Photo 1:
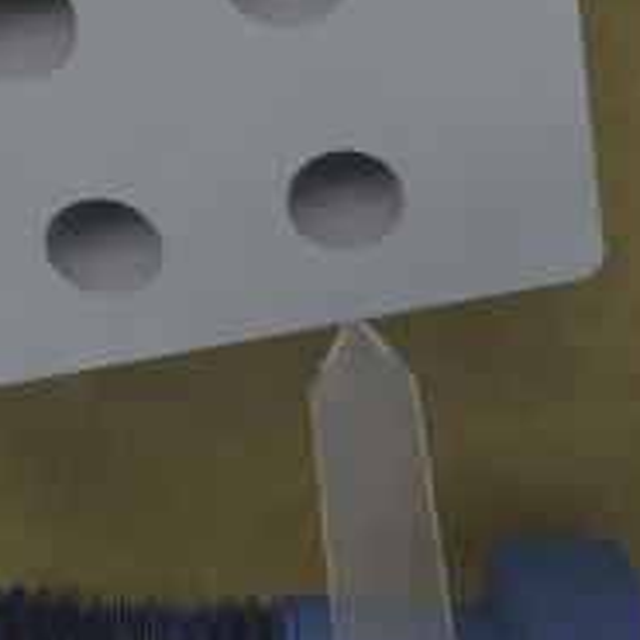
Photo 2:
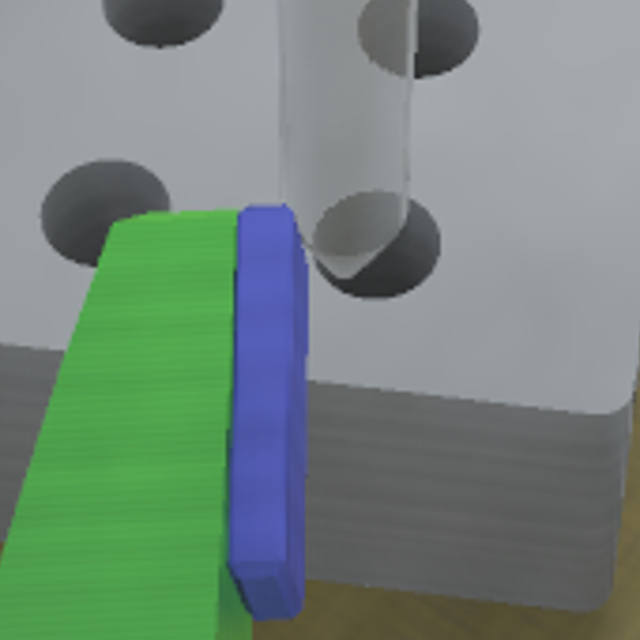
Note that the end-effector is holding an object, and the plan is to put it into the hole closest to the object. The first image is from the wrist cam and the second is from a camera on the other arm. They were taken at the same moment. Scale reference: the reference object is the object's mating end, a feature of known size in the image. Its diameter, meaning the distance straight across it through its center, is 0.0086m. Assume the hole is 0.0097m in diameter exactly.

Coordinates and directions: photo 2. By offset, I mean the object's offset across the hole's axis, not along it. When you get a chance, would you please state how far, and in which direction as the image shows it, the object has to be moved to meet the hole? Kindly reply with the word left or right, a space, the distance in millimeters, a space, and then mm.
right 2.4 mm
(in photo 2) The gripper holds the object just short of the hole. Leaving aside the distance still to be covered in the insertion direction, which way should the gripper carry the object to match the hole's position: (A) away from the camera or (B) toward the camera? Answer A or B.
A
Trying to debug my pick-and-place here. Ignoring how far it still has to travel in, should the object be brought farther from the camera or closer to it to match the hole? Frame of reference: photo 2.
Farther
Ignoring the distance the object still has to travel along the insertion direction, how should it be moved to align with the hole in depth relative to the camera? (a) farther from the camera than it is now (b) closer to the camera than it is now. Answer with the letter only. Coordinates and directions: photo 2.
a
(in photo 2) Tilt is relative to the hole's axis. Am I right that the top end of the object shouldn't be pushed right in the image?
Yes
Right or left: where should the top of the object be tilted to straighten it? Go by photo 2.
left
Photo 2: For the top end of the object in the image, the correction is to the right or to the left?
left
